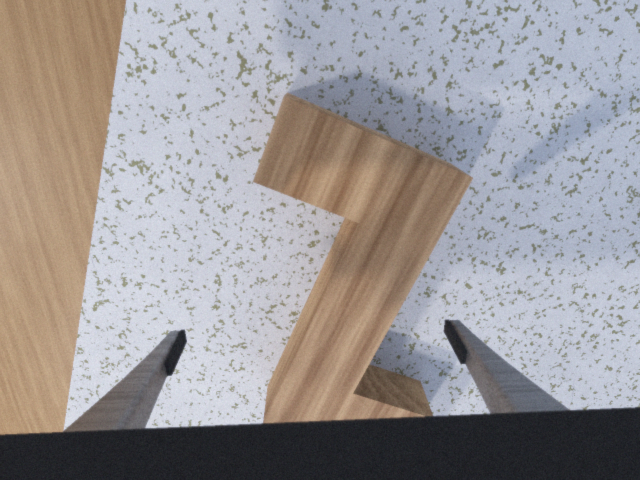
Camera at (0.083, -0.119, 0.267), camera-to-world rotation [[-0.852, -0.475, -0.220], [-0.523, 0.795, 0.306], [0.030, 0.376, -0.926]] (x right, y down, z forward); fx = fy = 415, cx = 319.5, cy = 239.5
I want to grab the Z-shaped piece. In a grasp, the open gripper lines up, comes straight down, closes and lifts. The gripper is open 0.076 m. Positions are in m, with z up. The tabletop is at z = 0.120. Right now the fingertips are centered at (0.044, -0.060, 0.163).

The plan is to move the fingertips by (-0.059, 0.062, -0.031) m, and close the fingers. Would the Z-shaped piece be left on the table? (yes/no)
yes

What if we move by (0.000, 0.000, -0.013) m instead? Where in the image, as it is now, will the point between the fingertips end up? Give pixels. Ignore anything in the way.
(314, 306)

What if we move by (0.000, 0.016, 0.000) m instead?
(289, 367)
